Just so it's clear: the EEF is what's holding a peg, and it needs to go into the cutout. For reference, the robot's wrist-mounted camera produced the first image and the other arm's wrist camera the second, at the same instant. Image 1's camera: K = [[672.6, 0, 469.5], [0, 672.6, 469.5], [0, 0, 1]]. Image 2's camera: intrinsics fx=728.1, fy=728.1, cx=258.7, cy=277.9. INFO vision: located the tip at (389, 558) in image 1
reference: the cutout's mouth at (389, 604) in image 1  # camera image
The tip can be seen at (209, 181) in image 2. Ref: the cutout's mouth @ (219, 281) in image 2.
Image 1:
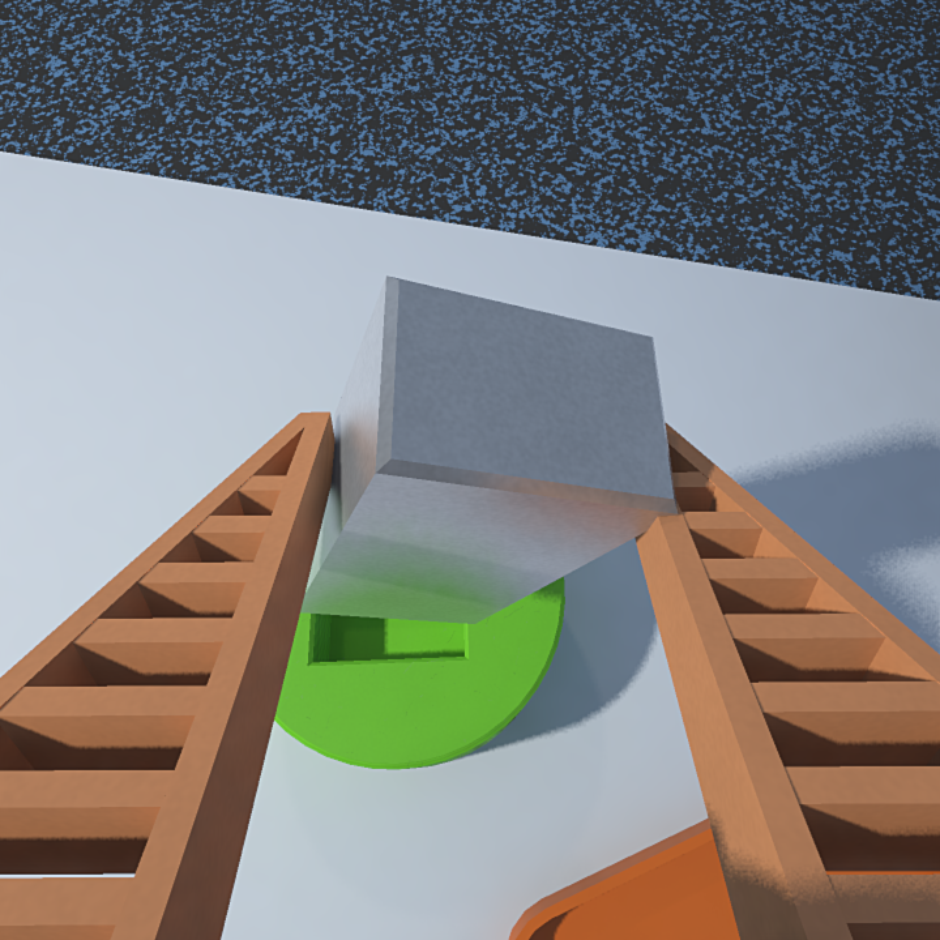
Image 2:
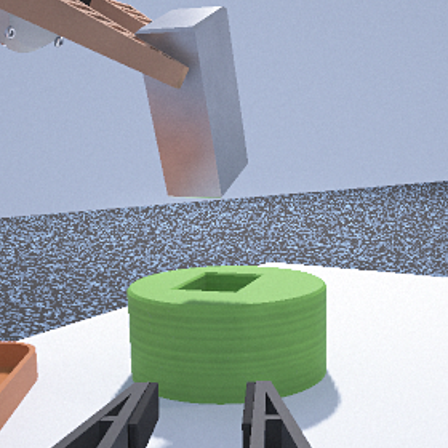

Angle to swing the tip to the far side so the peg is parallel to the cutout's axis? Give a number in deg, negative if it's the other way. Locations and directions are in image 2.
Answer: -19
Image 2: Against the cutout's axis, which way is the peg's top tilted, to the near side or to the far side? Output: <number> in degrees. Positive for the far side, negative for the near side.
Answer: -19
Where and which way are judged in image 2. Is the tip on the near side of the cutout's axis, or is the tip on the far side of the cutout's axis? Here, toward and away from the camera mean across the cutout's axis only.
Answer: Near side
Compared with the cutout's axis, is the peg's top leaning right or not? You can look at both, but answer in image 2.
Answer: No
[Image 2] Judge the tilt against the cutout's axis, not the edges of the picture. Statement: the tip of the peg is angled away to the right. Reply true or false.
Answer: true
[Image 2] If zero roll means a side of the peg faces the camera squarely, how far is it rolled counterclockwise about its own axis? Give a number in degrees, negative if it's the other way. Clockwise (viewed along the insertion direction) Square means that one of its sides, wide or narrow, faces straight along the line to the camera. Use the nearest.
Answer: -25
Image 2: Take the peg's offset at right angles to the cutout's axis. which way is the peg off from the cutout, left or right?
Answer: left
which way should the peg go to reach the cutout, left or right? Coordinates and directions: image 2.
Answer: right
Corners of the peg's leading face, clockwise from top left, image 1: (311, 497), (466, 516), (467, 618), (301, 607)
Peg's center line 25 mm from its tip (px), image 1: (426, 517)
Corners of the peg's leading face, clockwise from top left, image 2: (200, 166), (245, 166), (220, 198), (172, 197)
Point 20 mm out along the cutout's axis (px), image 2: (218, 237)
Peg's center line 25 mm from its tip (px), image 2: (200, 126)
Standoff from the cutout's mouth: 44.7 mm
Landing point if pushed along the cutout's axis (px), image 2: (212, 283)
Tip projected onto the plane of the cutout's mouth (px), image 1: (410, 606)
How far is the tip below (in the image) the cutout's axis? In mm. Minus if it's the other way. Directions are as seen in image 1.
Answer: 0.8
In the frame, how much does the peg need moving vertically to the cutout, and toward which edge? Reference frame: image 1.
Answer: 0.8 mm, toward the top edge
